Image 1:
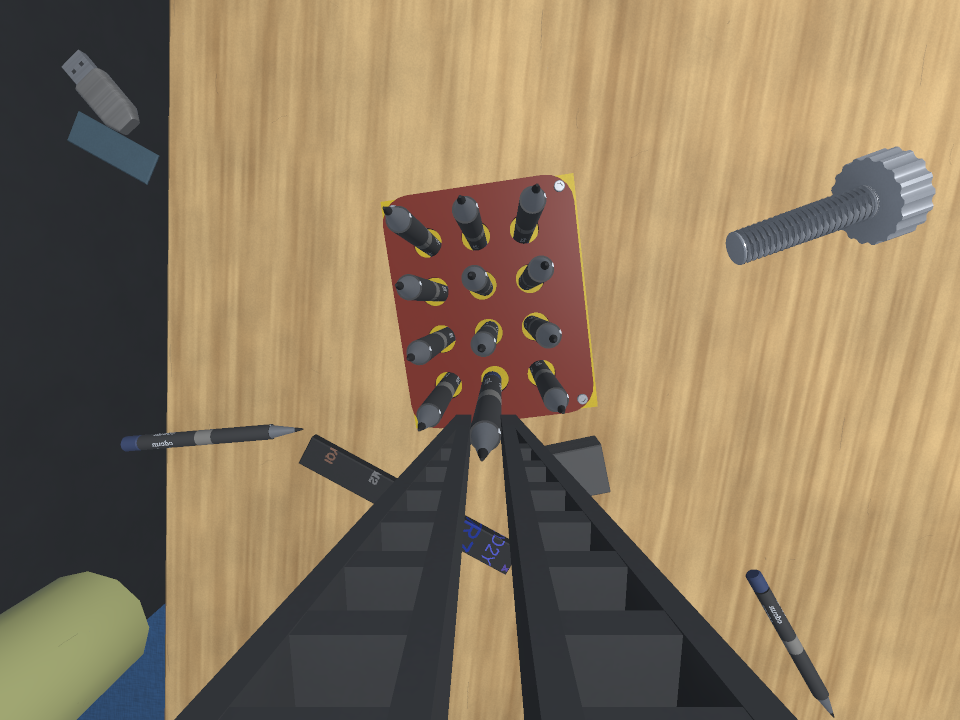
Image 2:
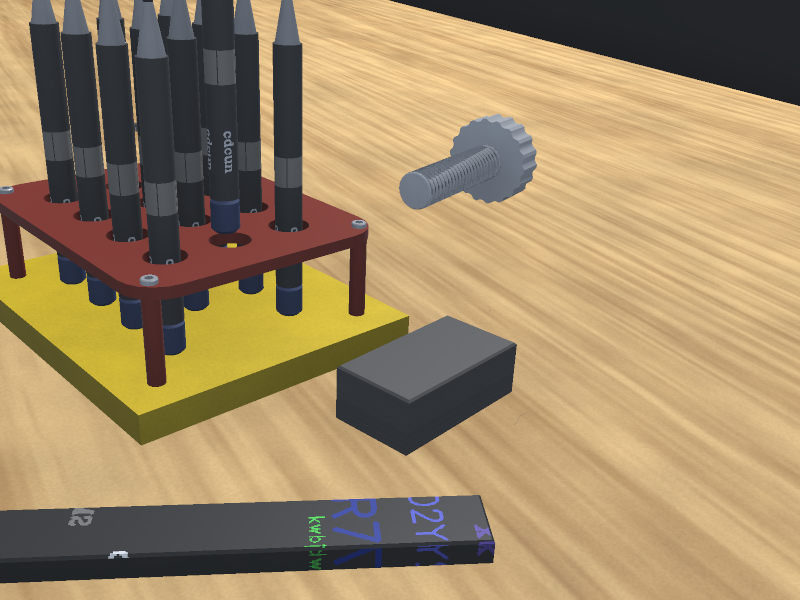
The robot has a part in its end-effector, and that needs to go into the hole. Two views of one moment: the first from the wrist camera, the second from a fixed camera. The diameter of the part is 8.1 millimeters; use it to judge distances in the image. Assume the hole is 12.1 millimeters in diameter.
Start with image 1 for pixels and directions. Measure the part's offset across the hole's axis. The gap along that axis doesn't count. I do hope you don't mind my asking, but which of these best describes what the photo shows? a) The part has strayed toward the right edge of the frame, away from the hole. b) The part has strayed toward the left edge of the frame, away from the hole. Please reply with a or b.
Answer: b

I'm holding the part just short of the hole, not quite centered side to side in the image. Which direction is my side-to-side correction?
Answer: Rightward.

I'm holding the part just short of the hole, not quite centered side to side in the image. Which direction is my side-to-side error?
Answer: Leftward.
